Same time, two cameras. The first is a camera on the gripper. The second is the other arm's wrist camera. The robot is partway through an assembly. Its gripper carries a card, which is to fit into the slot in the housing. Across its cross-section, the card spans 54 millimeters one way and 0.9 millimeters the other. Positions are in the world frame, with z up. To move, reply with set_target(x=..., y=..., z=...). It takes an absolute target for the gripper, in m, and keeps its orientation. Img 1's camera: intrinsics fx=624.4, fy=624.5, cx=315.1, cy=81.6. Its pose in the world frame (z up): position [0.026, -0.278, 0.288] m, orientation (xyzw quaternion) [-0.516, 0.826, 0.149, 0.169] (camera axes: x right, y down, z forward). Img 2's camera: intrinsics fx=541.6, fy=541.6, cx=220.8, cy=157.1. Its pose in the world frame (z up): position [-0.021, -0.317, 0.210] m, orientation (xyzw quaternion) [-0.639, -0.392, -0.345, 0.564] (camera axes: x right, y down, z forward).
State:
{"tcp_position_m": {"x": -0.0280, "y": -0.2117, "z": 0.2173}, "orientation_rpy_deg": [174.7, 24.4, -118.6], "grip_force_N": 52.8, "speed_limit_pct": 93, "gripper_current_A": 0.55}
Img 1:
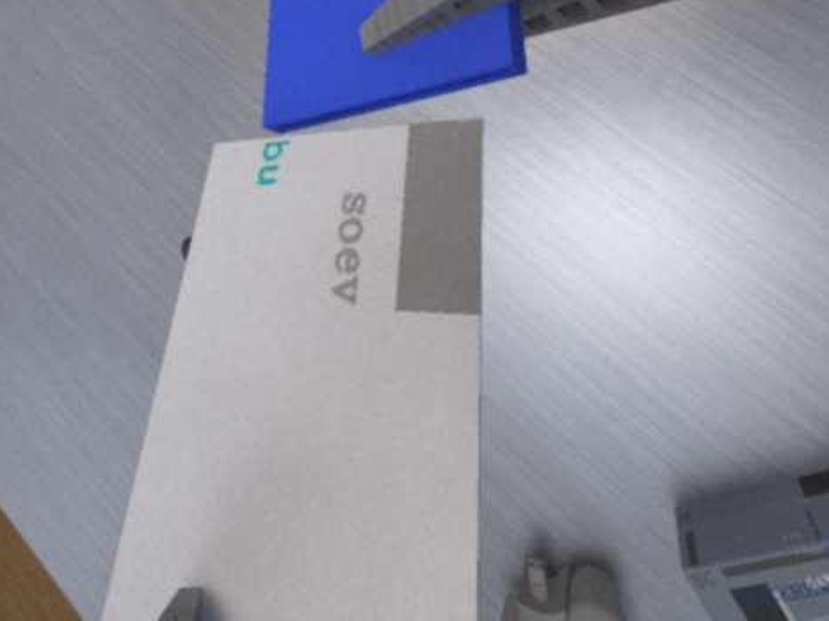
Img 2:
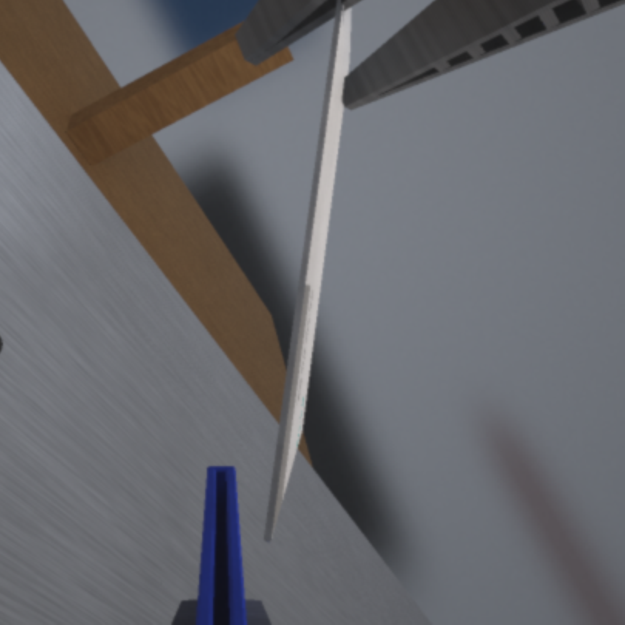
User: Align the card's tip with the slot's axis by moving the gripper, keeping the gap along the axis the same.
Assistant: set_target(x=-0.0333, y=-0.2144, z=0.2078)
